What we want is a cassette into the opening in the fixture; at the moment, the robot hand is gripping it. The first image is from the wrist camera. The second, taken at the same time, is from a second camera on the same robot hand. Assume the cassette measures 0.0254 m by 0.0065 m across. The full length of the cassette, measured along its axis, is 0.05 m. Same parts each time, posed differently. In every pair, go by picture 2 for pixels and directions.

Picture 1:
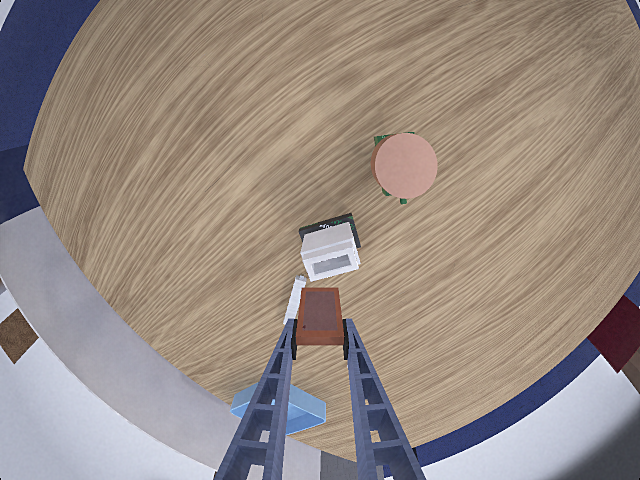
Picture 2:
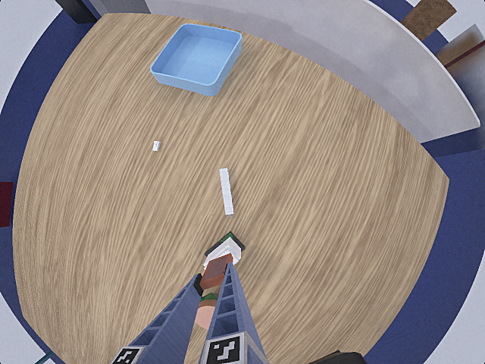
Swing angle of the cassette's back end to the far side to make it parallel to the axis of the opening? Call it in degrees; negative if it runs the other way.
-2
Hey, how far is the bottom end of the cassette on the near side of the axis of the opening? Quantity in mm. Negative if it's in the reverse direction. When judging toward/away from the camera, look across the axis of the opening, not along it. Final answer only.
14.2
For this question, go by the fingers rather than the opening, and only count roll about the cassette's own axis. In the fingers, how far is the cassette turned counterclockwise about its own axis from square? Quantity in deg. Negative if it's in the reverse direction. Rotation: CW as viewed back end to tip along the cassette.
0
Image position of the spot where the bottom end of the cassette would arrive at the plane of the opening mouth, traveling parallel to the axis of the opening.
(222, 254)

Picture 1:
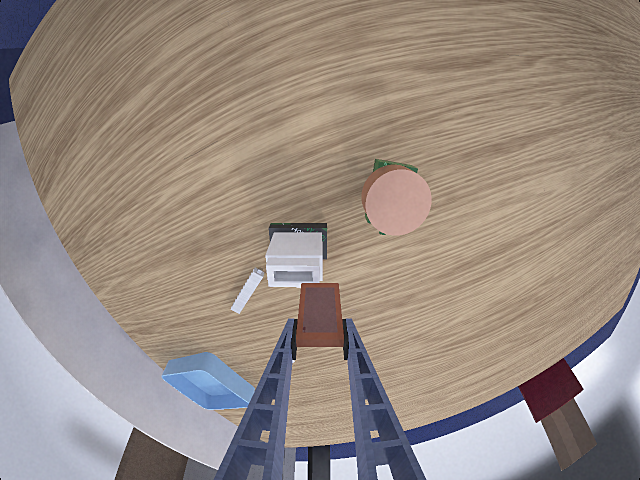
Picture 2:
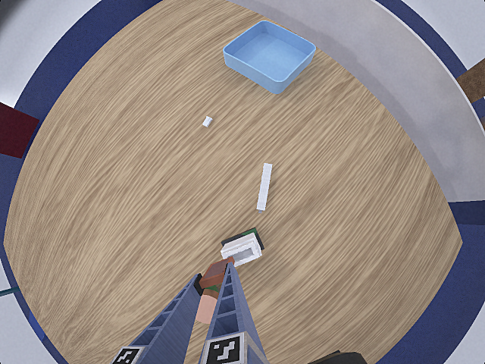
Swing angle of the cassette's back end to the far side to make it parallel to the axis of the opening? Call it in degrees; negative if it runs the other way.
0
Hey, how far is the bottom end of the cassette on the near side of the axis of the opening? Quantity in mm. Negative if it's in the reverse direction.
-11.1
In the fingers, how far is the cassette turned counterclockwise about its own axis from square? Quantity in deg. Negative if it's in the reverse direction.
0
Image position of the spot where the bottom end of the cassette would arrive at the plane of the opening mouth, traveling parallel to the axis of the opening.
(223, 260)

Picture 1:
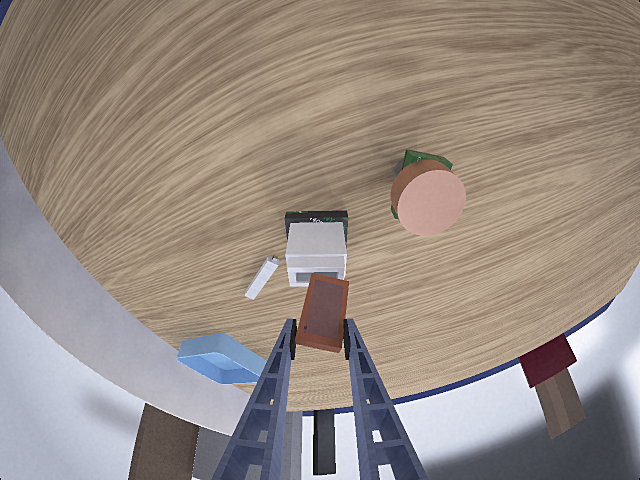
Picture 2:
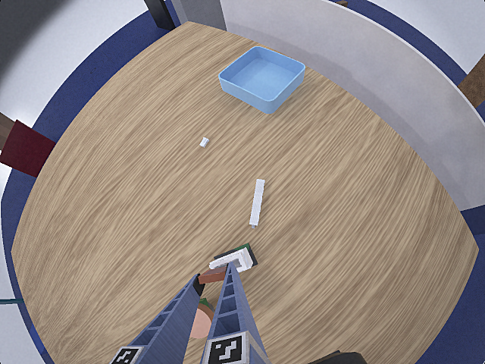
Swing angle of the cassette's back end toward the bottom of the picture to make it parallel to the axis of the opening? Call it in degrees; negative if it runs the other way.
4
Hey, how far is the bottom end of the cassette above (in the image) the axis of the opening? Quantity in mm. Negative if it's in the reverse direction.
-3.8
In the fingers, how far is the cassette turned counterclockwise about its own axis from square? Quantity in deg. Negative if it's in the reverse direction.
-10
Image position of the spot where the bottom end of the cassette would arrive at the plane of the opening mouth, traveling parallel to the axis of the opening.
(220, 270)

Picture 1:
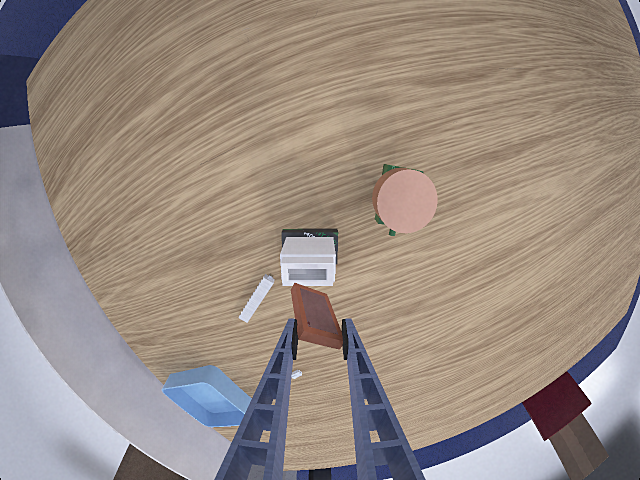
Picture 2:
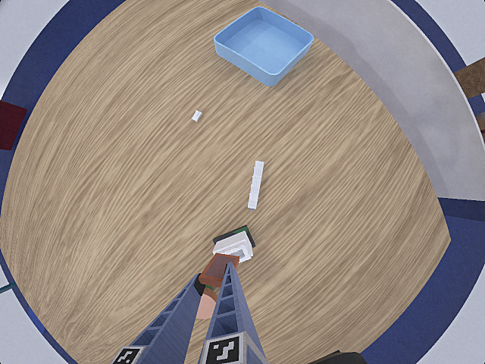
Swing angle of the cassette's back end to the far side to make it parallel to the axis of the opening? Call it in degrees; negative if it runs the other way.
-6
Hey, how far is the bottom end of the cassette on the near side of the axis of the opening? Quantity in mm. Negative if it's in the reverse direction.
4.8
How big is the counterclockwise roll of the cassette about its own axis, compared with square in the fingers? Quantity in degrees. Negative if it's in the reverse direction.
-28
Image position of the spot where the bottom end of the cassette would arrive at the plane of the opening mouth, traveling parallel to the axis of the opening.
(228, 253)
